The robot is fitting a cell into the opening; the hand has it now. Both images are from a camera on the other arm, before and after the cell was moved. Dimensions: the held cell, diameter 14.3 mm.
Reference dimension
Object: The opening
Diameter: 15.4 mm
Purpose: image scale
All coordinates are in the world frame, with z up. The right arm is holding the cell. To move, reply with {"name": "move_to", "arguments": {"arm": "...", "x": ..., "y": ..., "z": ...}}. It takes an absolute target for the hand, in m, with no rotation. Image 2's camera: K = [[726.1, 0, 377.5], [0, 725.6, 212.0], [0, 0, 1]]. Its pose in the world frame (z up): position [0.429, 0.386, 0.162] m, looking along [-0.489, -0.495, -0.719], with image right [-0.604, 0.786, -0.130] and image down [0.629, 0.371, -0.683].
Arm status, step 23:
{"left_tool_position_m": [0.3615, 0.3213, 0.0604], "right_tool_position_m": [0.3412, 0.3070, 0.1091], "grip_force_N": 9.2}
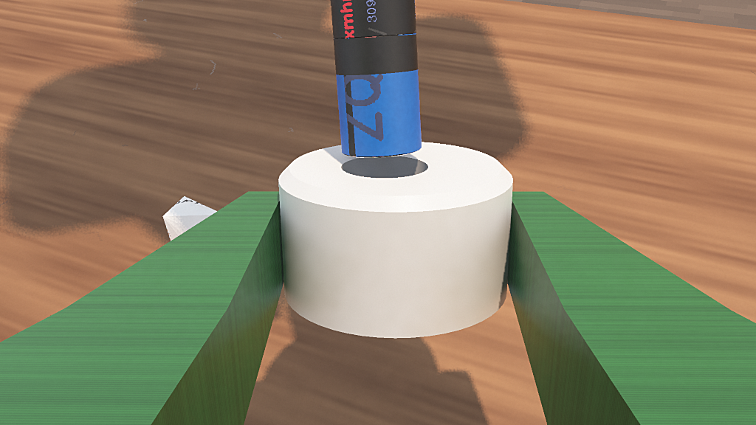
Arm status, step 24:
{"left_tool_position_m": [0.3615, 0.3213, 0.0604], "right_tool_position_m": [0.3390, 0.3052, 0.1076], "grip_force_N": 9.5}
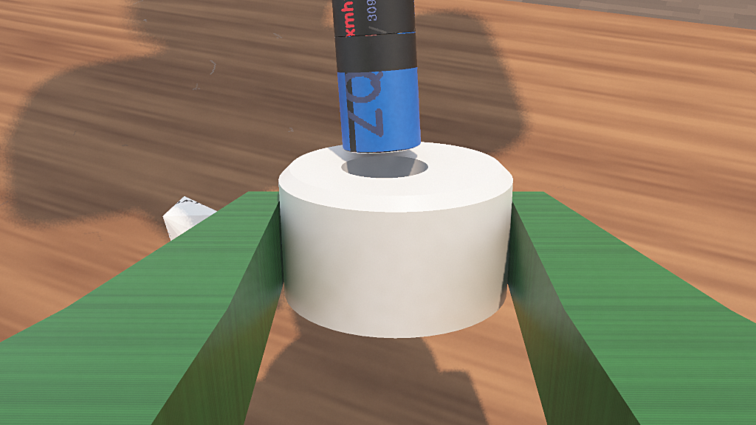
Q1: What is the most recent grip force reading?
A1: 9.5 N
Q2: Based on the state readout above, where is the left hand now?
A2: [0.3615, 0.3213, 0.0604]
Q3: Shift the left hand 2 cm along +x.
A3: {"name": "move_to", "arguments": {"arm": "left", "x": 0.3815, "y": 0.3213, "z": 0.0604}}
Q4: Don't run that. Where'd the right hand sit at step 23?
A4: [0.3412, 0.3070, 0.1091]
